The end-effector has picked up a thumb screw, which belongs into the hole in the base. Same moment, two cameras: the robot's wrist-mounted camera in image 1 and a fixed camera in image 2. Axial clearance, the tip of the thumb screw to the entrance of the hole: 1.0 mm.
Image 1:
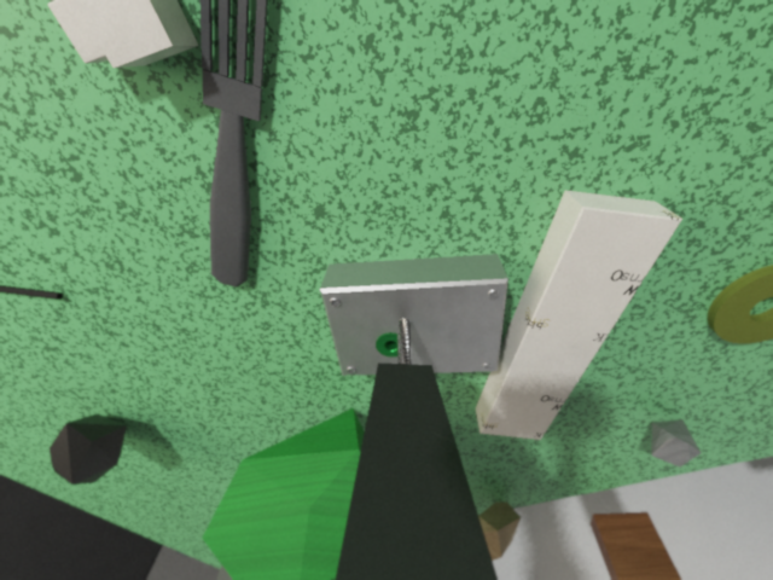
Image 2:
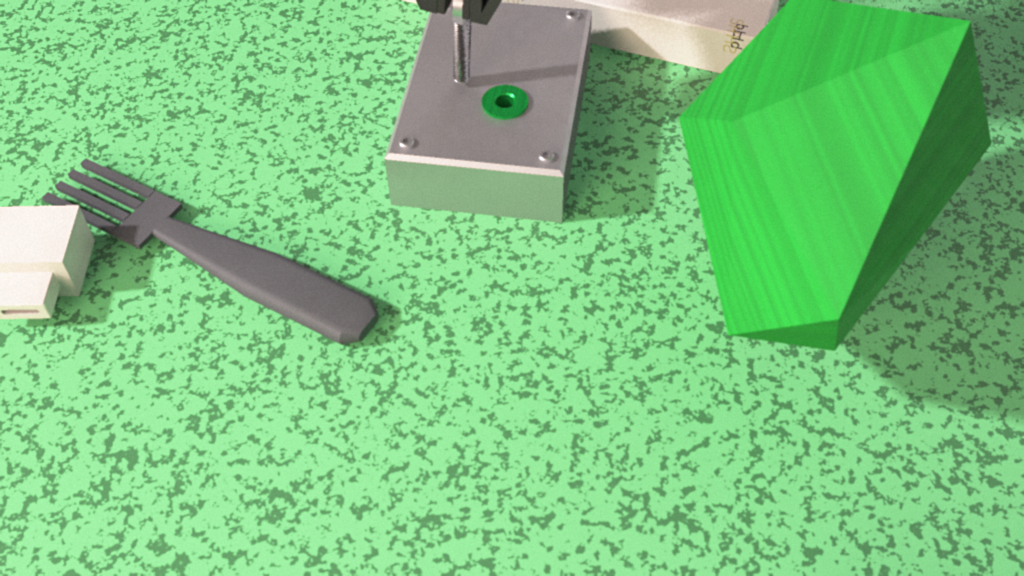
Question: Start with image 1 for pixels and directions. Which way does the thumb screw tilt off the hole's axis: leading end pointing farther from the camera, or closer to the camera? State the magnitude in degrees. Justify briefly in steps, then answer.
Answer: If it were straight, the thumb screw would be seen about 40° from end-on
It's seen about 44° from end-on
Its tail end leans 44 - 40 = 4° farther from the camera, so its leading end points closer to the camera
=> closer, 4°
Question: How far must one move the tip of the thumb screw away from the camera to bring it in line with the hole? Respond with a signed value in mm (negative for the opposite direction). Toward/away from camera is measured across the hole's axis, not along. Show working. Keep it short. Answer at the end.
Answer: Image 1: leading end at [404, 322], hole at [391, 346]
Image 2: leading end at [461, 78], hole at [505, 100]
Let g be the gap along the axis, d the offset away from image 1's camera, and s the offset to the right in image 1
s ≈ 5.1 mm
In image 1 it looks -10.0 mm out along the axis: 0.7 g + 0.72 d - 0.02 s = -10.0
In image 2 it looks -12.7 mm across the axis (right is positive): 0.96 d + 0.29 s = -12.7
Solving: g = 1.1 mm, d = -14.8 mm
=> 14.8
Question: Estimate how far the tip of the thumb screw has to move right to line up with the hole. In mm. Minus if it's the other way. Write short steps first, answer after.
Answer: Leading end at [404, 322], hole at [391, 346]
Gap along the axis ≈ 1.0 mm
Pushed straight in, it lands at [404, 320]
Its miss has a component of 12.0 px right
Scale that way ≈ 2.36 px/mm
Offset = 12.0 / 2.36 = 5.1 mm
=> -5.1
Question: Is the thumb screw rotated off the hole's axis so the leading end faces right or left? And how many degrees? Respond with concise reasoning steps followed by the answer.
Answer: Leading end at [404, 322]
20 mm back along its center line: [404, 360]
If it were straight, that would be at [403, 357]
The difference has a component of 1.1 px right
At about 2.75 px/mm, that's 1.1 / 2.75 = 0.4 mm
Its tail end leans asin(0.4 / 20) = 1° that way, so its leading end points left
=> left, 1°
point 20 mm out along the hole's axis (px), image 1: [389, 382]
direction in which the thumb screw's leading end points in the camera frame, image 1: [0.03, -0.63, 0.77]
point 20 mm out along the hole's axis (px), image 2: [503, 46]
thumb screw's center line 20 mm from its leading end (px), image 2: [462, 24]
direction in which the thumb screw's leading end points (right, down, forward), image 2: [-0.06, 0.62, 0.78]
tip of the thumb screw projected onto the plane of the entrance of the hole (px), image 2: [461, 80]
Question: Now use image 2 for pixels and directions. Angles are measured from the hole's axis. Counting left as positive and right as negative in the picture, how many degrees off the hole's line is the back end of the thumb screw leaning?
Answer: -4°
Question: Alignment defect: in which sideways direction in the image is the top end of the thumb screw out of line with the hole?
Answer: Right
